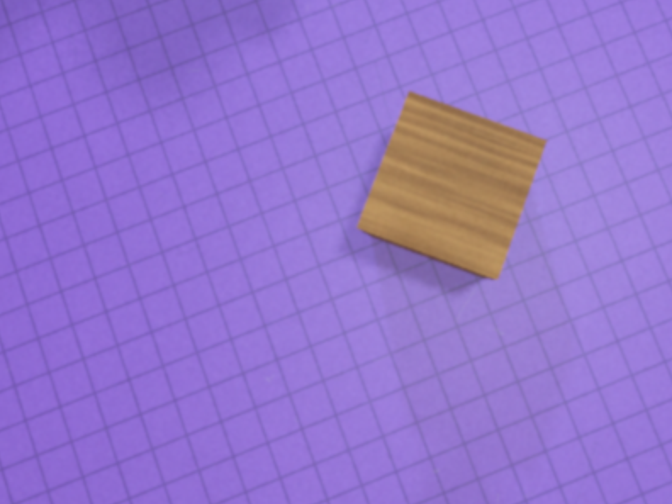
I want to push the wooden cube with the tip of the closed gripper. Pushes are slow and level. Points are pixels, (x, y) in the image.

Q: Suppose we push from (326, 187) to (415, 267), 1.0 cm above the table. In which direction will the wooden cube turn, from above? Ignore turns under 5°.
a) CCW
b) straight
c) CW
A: a
